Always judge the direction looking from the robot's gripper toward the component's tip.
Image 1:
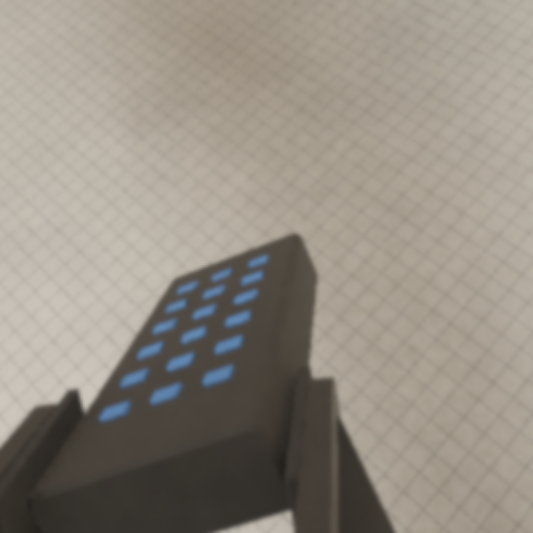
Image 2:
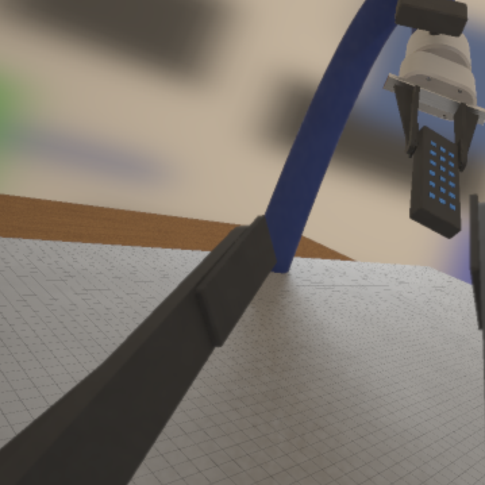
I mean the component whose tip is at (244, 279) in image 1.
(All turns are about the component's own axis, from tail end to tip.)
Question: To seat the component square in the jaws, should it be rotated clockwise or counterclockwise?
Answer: clockwise

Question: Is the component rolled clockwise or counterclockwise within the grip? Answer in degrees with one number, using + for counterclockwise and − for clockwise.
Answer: 14
